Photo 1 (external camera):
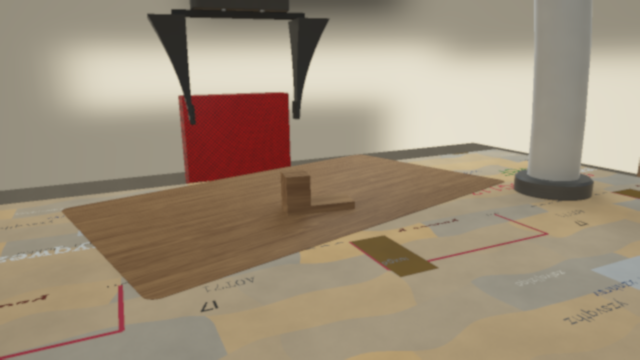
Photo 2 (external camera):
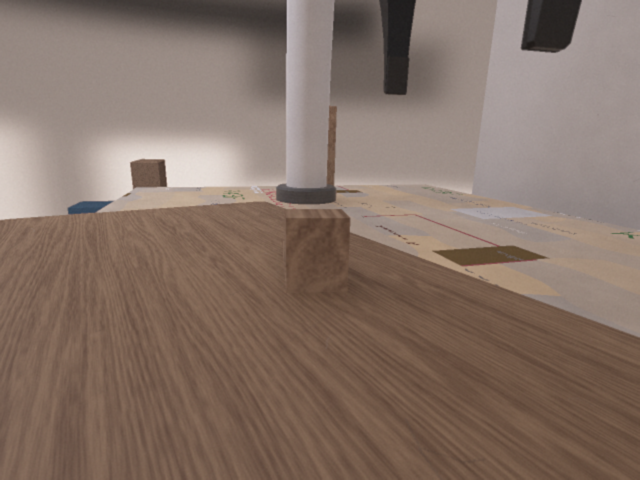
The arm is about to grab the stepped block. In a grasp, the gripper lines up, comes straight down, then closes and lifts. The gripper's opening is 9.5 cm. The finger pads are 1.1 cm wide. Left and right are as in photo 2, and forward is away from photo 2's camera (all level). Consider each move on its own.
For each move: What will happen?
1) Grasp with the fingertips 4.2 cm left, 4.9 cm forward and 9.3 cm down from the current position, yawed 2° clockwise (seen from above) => It's held firmly, and lifts cleanly.
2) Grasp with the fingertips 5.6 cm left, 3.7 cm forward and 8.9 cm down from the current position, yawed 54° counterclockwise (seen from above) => It slips out as the fingers close.
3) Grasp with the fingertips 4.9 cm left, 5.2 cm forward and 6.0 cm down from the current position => The fingers miss it, and close on air.
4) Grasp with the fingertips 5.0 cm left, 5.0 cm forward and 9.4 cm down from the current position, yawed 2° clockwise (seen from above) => It's held firmly, and lifts cleanly.
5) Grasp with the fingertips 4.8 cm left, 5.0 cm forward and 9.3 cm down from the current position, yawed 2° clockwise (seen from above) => It's held firmly, and lifts cleanly.
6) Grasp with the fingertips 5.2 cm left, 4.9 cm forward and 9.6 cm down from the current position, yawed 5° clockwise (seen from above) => It's held firmly, and lifts cleanly.
